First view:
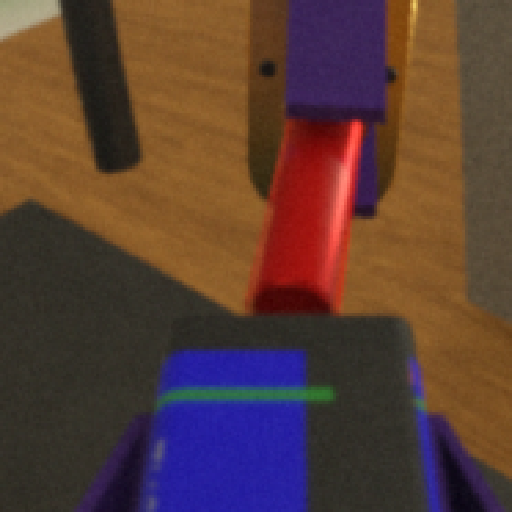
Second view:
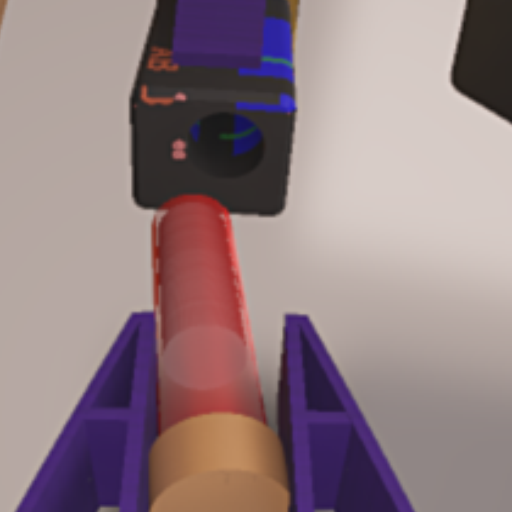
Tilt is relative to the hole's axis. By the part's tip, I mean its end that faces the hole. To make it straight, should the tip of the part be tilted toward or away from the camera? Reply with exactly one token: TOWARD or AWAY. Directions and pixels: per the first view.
TOWARD
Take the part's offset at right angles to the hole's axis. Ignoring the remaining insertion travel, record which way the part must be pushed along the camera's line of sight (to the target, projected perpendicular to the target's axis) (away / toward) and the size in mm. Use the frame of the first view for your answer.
Toward, 5.0 mm
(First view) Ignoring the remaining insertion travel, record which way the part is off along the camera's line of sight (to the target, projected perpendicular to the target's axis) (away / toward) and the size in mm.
Away, 5.0 mm
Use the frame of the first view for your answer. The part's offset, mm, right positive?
-3.3 mm
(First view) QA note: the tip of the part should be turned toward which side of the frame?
Right
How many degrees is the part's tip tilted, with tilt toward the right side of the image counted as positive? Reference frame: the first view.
-7°
